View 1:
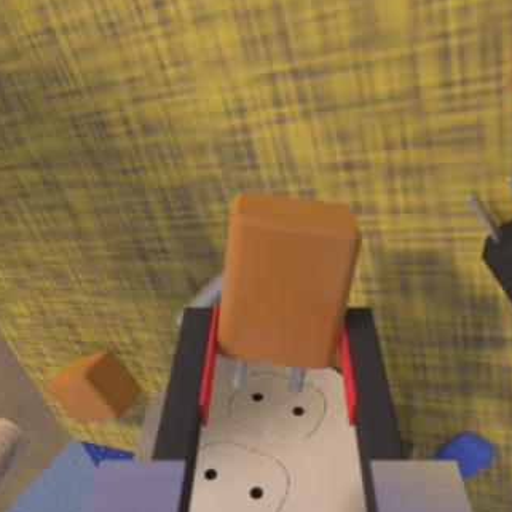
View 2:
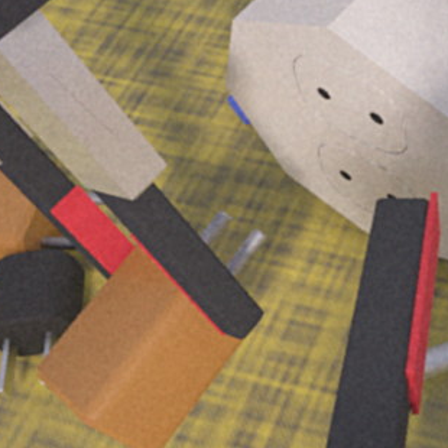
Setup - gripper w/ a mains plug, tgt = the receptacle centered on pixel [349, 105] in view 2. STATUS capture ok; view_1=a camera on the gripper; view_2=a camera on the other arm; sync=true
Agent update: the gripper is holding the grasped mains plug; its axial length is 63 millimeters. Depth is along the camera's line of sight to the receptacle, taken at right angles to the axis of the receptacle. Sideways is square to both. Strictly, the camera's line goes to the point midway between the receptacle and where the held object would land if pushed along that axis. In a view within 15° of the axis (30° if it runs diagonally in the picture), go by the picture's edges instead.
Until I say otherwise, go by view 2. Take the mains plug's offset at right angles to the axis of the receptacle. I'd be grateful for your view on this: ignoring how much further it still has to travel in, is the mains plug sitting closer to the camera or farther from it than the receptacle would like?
farther
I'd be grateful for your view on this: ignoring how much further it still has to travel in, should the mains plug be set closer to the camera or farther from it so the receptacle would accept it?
closer
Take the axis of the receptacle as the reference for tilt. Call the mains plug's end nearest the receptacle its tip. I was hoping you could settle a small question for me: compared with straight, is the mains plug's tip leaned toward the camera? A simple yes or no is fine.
Yes
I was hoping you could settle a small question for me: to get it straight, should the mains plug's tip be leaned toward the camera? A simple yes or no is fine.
No
